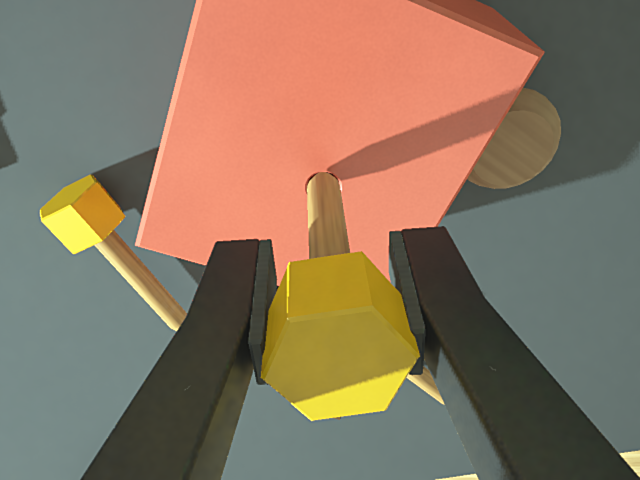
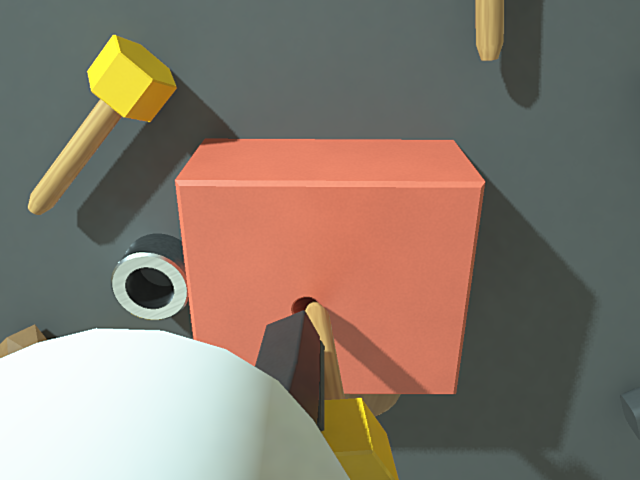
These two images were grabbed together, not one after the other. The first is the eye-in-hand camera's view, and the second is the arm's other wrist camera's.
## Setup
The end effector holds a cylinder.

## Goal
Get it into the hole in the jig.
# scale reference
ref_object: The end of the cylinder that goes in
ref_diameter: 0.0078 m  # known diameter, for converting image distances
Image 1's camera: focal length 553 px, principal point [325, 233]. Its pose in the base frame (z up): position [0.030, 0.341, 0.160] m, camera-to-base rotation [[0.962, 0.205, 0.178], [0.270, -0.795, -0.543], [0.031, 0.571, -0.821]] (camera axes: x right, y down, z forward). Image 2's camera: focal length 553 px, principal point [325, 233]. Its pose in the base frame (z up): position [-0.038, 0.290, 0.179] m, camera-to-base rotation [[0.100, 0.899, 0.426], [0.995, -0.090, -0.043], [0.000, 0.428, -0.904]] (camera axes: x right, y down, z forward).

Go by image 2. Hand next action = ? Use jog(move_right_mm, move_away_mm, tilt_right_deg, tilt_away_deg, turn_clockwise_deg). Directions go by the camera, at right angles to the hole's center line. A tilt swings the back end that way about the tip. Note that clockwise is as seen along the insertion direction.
jog(-2.4, 1.2, -5, 2, 0)
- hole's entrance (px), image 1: [323, 187]
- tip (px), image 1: [323, 181]
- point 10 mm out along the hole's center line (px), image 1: [324, 209]
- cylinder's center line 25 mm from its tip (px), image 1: [327, 231]
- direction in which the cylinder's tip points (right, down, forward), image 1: [-0.04, -0.49, 0.87]
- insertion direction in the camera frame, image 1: [-0.03, -0.57, 0.82]
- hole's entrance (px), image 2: [306, 309]
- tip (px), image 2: [314, 309]
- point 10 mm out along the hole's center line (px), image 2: [305, 329]
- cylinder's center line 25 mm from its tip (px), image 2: [322, 362]
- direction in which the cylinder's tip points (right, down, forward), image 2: [-0.09, -0.40, 0.91]
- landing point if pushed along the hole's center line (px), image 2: [314, 306]
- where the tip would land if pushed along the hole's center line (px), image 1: [322, 177]
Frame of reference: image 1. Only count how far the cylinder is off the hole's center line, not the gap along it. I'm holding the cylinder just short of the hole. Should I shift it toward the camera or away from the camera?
I should shift it away from the camera.
